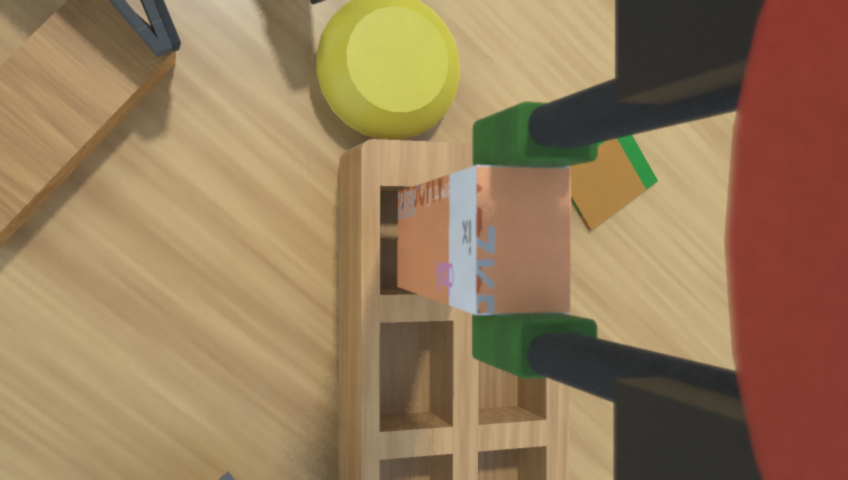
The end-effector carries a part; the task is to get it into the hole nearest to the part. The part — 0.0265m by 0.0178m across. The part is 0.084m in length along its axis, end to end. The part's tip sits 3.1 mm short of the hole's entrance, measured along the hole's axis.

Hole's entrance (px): x=417, y=240
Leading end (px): x=428, y=239
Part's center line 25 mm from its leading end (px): x=449, y=239
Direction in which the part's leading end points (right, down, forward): [-0.20, 0.00, 0.98]
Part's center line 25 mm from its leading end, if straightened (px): x=459, y=239
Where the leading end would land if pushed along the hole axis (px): x=425, y=239
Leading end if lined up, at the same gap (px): x=420, y=240

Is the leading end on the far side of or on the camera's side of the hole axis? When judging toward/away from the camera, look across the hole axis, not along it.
Far side

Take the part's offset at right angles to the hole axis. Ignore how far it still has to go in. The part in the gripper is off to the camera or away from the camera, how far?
Away from the camera, 2.4 mm.

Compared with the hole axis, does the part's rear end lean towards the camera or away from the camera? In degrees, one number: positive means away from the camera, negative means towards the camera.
-6

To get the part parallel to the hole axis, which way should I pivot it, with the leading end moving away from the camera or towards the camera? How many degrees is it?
6° towards

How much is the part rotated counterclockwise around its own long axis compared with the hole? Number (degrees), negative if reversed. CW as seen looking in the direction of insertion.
0

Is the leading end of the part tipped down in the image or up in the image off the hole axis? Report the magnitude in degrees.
0°

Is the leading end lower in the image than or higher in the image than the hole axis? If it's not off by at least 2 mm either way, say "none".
none
